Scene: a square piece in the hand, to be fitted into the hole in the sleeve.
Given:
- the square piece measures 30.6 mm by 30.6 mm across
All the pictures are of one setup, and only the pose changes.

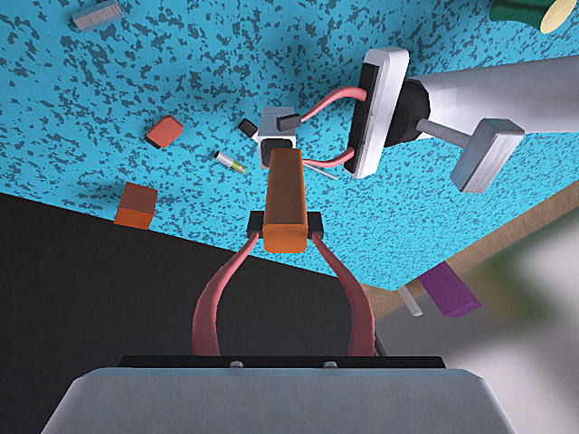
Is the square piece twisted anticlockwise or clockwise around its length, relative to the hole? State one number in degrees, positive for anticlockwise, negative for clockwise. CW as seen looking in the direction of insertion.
-1
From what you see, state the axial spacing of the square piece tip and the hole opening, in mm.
0.7 mm

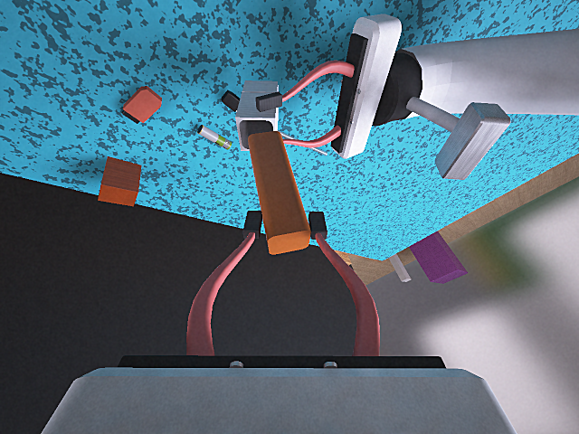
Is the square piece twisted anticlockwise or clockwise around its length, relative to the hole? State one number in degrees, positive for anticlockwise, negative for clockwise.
1
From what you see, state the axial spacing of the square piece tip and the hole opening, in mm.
9.8 mm

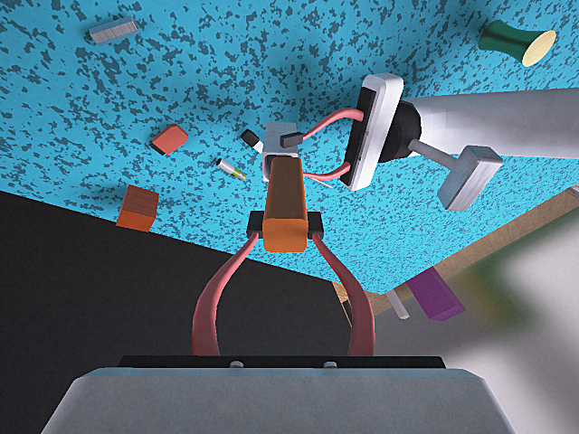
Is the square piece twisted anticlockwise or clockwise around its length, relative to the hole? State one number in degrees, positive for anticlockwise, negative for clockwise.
2
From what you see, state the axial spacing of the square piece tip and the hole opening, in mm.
6.1 mm

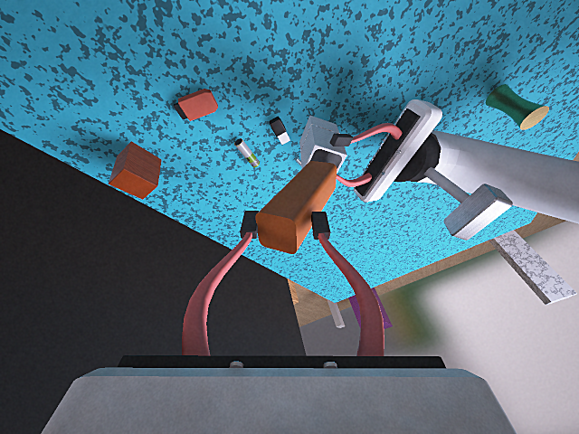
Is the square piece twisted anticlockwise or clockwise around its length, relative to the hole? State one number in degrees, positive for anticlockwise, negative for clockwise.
23
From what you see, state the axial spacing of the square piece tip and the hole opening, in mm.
14.7 mm
